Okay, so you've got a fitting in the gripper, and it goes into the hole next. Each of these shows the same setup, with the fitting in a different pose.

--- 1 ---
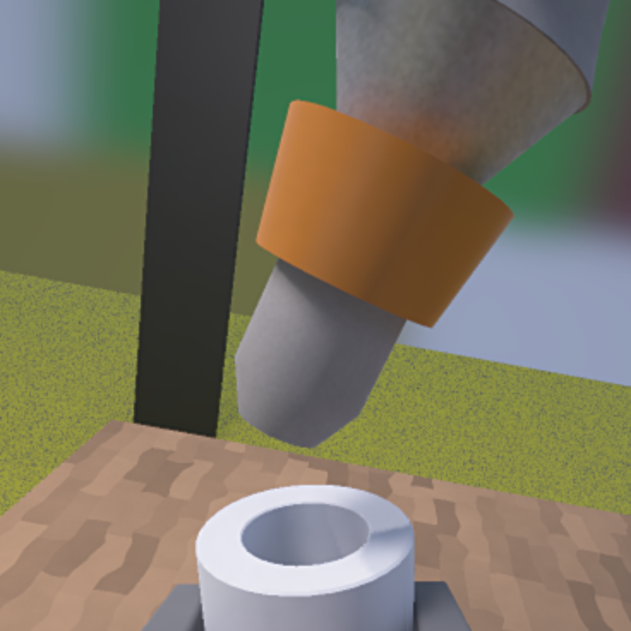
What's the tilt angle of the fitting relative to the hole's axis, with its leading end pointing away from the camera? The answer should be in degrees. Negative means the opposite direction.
-2.2
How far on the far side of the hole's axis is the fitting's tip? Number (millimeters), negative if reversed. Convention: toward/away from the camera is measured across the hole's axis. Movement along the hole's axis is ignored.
-4
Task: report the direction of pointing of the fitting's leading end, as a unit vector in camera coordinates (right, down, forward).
[-0.43, 0.88, 0.21]

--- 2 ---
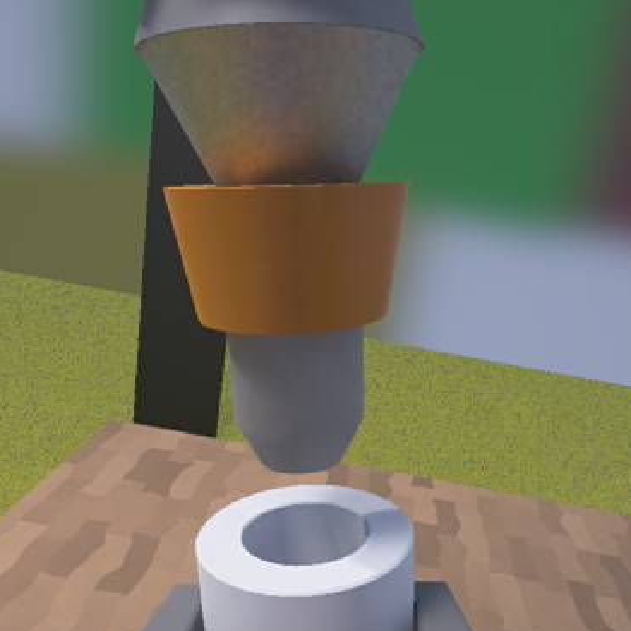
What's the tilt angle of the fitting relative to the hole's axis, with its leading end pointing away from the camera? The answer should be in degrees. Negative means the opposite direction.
0.0
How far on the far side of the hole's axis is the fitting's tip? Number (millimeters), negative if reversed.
0
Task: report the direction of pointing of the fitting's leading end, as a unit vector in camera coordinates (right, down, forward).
[0.02, 0.95, 0.32]

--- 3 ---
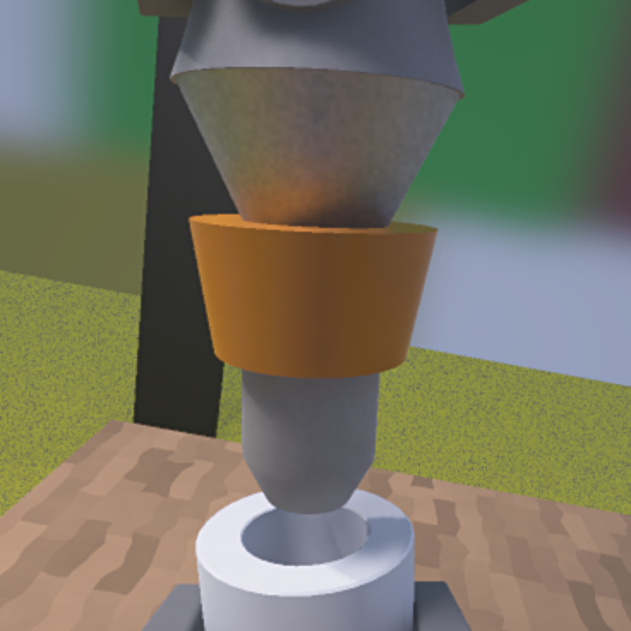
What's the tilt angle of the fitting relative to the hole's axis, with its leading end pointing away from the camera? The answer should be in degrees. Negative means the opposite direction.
-0.3
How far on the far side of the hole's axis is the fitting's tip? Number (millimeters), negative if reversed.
-3
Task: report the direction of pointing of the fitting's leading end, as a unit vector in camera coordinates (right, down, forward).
[-0.05, 0.95, 0.31]

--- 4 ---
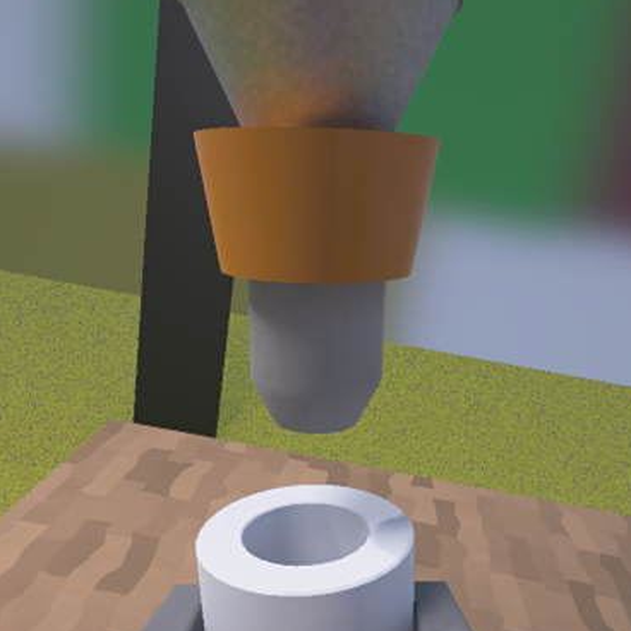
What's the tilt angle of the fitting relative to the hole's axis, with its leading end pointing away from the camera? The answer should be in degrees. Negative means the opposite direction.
-1.0
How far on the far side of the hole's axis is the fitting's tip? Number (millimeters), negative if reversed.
0
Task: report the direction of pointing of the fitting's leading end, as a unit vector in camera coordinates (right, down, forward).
[-0.02, 0.95, 0.30]

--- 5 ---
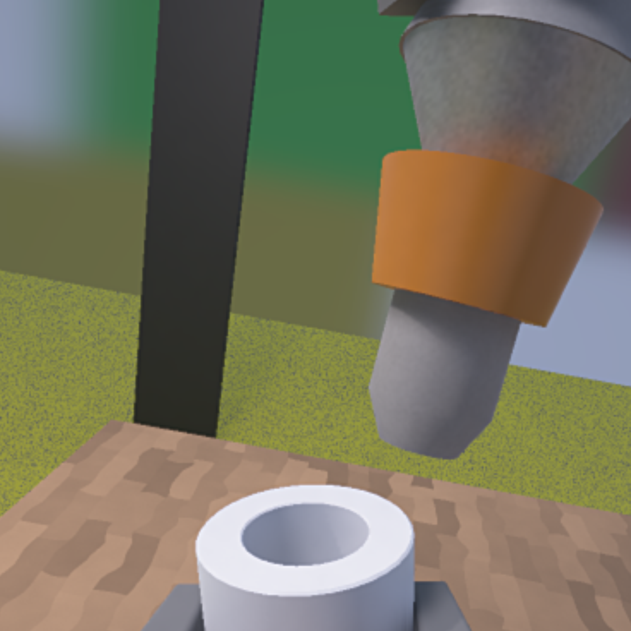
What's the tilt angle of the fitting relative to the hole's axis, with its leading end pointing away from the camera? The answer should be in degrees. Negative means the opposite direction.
-9.9
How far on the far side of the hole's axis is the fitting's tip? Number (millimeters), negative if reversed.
2
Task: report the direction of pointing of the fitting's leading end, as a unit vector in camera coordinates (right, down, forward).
[-0.25, 0.96, 0.15]

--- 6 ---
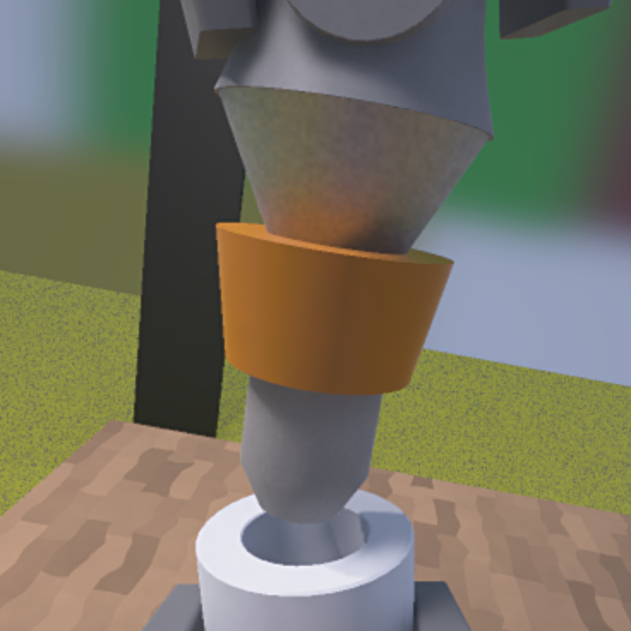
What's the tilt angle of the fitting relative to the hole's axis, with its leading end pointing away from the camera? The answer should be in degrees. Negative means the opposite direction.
-0.6
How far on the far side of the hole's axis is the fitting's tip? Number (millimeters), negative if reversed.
-2
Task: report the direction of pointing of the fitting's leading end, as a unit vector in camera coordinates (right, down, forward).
[-0.15, 0.94, 0.29]
